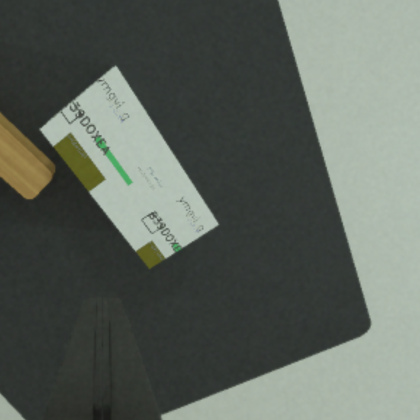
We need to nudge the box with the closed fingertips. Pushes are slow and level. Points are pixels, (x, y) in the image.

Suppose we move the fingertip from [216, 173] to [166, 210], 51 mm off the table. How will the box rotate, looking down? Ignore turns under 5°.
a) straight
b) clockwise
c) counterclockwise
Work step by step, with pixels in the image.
In the image, it goes mostly left.
The center of mass is at [131, 168]. Projected to the push's height, it's at [133, 175].
The push's line passes below the center of mass.
Pushing left, below the center of mass, turns it clockwise.
Answer: b
